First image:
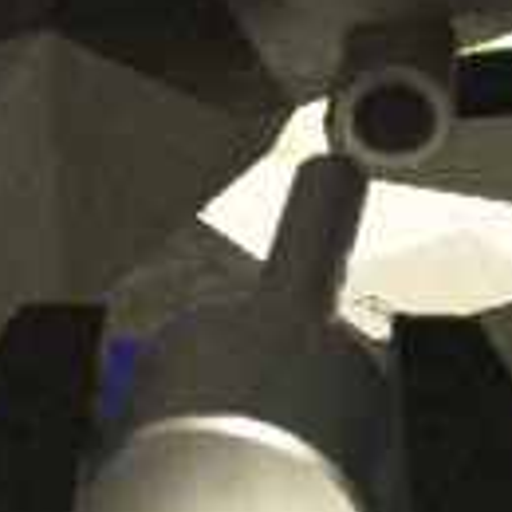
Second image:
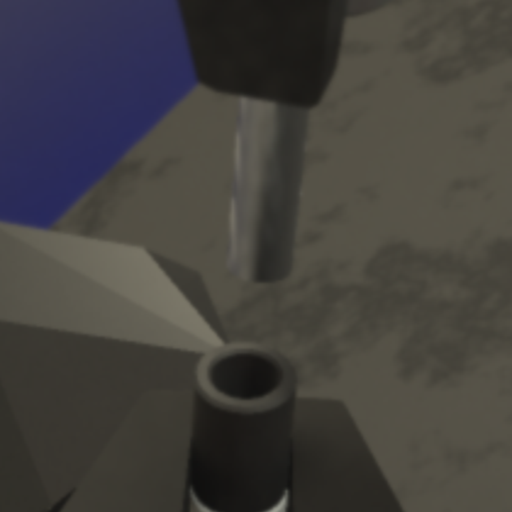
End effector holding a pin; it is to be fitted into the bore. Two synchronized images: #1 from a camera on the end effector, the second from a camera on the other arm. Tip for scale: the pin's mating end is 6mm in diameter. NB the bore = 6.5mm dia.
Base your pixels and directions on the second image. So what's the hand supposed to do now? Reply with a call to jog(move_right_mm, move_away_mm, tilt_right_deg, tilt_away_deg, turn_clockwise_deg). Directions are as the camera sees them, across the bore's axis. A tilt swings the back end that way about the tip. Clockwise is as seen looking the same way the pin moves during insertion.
jog(-0.8, -4.5, -2, -5, 0)
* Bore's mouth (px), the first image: (394, 121)
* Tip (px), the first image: (330, 185)
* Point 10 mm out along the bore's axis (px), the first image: (390, 190)
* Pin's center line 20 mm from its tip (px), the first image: (283, 345)
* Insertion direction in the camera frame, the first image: [0.05, -0.49, 0.87]
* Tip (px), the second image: (259, 265)
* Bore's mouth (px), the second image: (245, 373)
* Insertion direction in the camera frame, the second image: [-0.05, 0.80, 0.60]
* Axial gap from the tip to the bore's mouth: 0.94 cm
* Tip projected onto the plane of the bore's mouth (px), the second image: (255, 343)
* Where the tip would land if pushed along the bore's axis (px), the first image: (338, 120)
